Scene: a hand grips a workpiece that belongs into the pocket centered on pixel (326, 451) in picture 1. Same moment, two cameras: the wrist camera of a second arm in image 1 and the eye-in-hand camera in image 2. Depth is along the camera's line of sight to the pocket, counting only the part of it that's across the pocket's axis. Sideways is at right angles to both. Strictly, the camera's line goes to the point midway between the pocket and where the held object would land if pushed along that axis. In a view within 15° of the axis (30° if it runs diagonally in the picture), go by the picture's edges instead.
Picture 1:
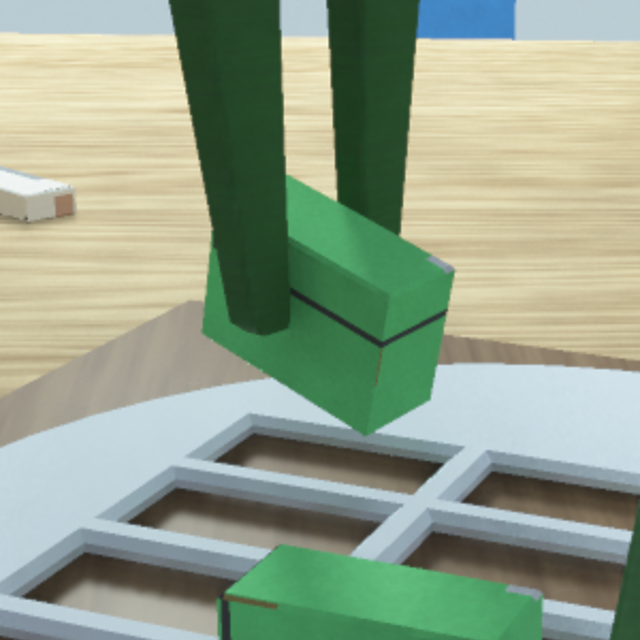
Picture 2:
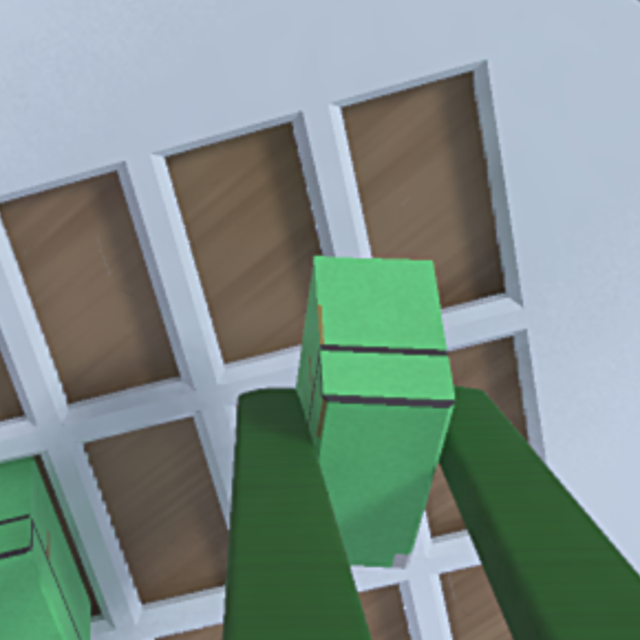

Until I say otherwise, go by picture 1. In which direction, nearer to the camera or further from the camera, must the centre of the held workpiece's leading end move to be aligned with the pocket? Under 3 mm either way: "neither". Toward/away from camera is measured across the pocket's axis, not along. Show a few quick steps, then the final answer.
Picture 1: leading end at (315, 369), pocket at (326, 451)
Picture 2: leading end at (355, 346), pocket at (430, 210)
Let g be the gap along the axis, d the offset away from picture 1's camera, and s the offset to the right in picture 1
s ≈ -1.5 mm
In picture 1 it looks 11.3 mm out along the axis: 0.93 g + 0.38 d = 11.3
In picture 2 it looks -15.7 mm across the axis (right is positive): 0.99 d + 0.16 s = -15.7
Solving: g = 18.5 mm, d = -15.6 mm
So: Further
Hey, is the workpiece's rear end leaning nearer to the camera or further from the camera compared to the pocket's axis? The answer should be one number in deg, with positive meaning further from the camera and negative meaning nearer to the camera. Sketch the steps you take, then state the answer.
If it were straight, the workpiece would be seen about 71° from end-on
It's seen about 56° from end-on
Its rear end leans 71 - 56 = 15° nearer to the camera, so its leading end points further from the camera
So: -15
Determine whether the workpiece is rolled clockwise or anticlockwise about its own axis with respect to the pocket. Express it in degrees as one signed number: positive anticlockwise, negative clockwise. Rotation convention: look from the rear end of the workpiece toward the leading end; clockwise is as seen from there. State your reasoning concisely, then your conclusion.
Across its leading end, its midline runs from (238, 322) to (395, 419)
Matched to the pocket, that would run from (220, 333) to (411, 406)
So it's rolled about 16° clockwise
So: -16
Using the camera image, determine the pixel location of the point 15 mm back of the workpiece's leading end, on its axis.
(328, 277)
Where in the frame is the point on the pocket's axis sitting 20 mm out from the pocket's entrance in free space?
(324, 325)
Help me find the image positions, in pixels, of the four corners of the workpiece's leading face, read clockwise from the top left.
(207, 337), (269, 309), (423, 403), (365, 436)
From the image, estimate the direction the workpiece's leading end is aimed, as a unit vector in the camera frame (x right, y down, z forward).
[-0.20, 0.82, 0.54]
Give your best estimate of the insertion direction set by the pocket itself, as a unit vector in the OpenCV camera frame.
[-0.03, 0.94, 0.34]
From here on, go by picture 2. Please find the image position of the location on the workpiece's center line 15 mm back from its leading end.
(364, 441)
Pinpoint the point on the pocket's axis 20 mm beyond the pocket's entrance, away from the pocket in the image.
(472, 281)
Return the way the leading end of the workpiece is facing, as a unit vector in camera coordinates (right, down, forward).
[0.09, -0.71, 0.70]
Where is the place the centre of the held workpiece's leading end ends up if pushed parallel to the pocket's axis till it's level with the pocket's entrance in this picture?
(328, 275)
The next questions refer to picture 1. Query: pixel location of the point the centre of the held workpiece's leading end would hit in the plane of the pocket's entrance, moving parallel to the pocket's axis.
(317, 494)
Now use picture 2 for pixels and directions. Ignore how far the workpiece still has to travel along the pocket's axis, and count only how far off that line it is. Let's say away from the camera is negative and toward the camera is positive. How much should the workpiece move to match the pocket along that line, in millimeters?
+2.5 mm
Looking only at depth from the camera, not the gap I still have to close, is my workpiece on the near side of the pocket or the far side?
It's on the far side.
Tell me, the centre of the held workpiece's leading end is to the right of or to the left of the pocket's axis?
Left
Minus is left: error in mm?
-15.6 mm
